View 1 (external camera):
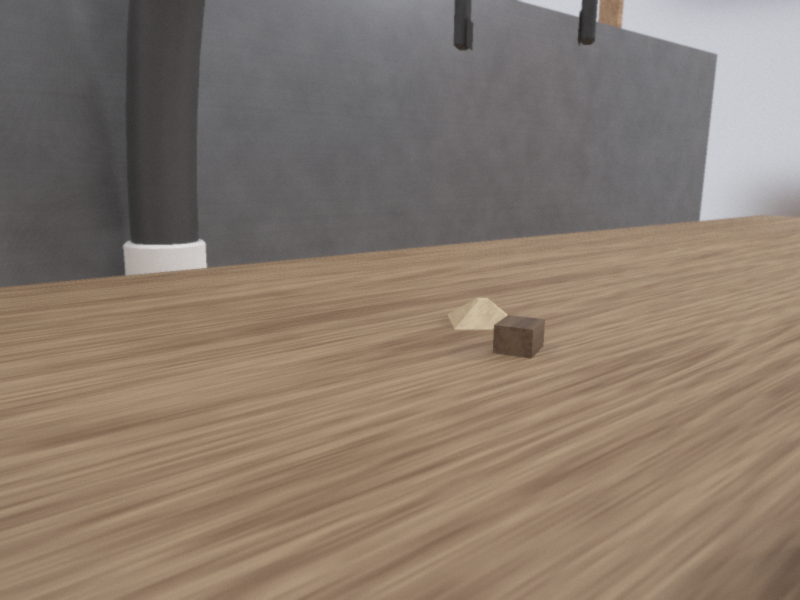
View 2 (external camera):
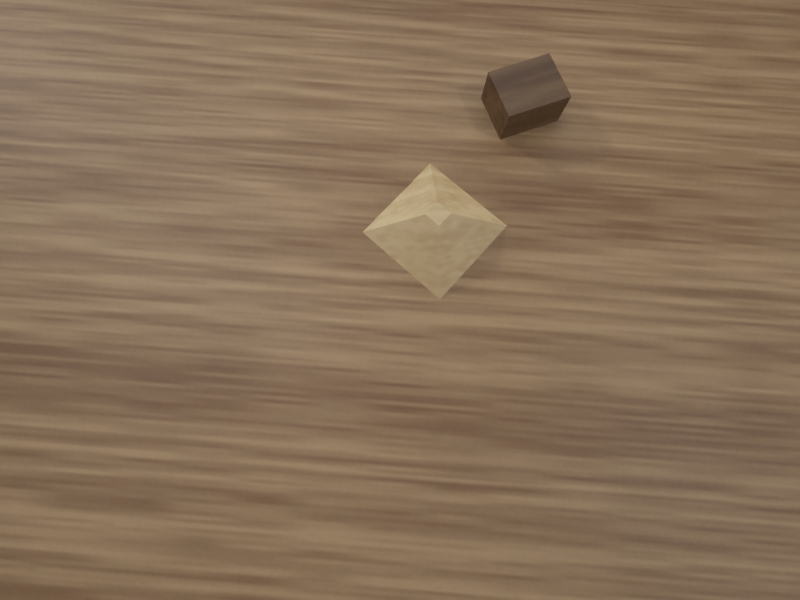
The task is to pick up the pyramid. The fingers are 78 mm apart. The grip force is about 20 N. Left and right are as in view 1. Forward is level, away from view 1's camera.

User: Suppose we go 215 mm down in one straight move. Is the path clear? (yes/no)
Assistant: no
